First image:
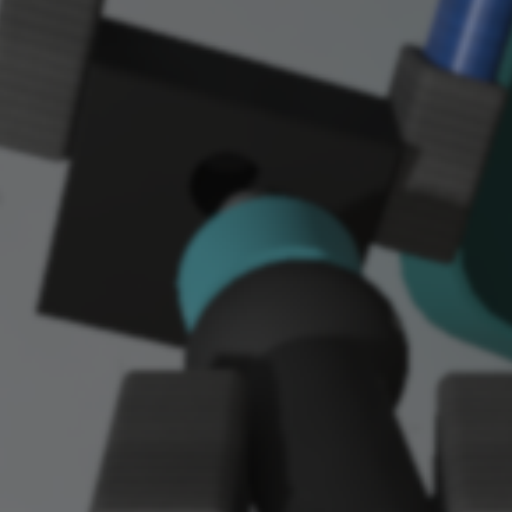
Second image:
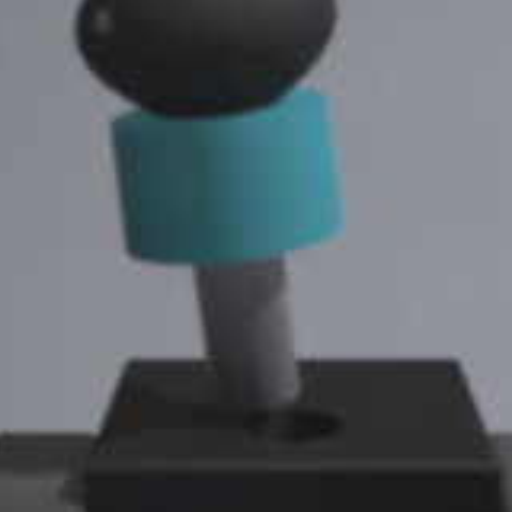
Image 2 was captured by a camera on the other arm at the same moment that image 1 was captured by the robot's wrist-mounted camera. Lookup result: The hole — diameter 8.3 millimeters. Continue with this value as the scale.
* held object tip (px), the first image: (252, 223)
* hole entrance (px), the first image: (227, 188)
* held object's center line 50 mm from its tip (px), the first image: (331, 473)
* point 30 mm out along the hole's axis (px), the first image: (226, 316)
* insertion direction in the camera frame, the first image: [-0.08, -0.54, 0.83]
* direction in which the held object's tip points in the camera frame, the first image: [-0.20, -0.54, 0.82]
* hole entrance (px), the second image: (294, 425)
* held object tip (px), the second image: (256, 397)
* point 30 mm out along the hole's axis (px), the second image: (294, 70)
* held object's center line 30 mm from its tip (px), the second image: (209, 49)
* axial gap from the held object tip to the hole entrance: 1.7 mm
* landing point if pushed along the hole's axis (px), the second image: (256, 415)
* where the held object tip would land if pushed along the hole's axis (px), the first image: (252, 216)
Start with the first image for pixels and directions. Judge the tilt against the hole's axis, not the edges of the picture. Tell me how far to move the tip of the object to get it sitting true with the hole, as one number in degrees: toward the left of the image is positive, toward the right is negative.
-7°
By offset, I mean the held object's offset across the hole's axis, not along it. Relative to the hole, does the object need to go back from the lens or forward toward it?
Forward toward the lens, 3.4 mm.
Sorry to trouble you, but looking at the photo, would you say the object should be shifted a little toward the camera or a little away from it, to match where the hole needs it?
toward
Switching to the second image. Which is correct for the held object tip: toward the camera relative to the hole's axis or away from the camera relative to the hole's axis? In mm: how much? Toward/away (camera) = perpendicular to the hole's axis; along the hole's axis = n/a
away, 2.6 mm
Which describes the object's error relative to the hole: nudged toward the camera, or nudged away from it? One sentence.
It's nudged away from the camera.
